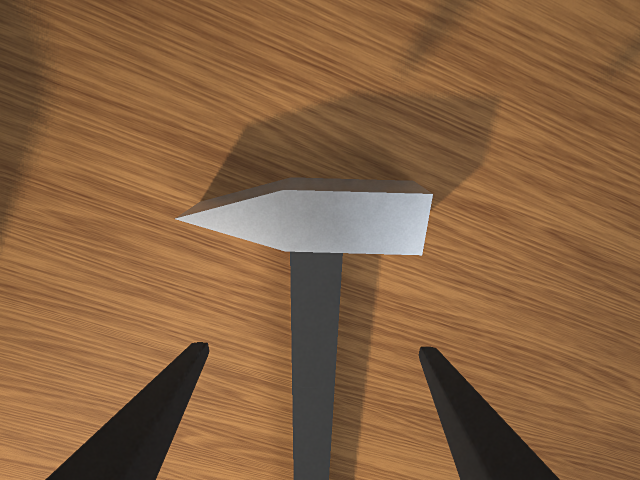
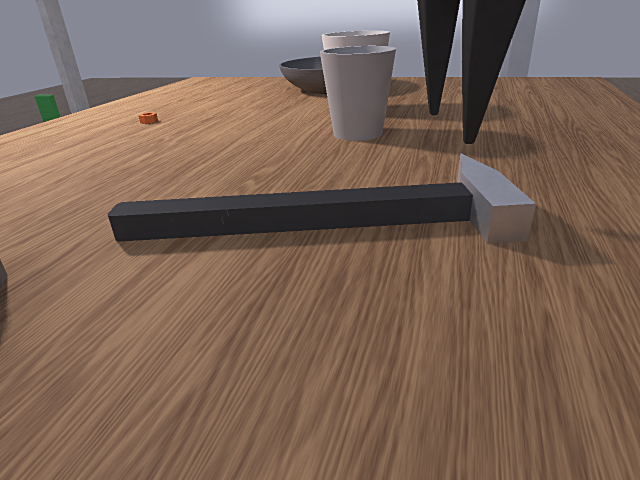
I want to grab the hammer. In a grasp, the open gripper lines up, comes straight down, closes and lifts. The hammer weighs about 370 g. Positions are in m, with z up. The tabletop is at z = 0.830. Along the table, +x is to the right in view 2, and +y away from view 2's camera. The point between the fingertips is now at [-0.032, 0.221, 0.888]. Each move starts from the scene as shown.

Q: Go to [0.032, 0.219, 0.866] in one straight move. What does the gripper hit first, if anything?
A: Nothing

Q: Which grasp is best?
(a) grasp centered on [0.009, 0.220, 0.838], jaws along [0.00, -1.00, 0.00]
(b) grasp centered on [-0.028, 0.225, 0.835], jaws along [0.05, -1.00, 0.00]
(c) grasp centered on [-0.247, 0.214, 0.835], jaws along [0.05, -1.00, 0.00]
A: (b)

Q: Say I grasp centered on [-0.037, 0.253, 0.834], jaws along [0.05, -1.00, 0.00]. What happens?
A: A finger hits the hammer on the way in.

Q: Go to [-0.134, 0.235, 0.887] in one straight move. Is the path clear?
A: Yes
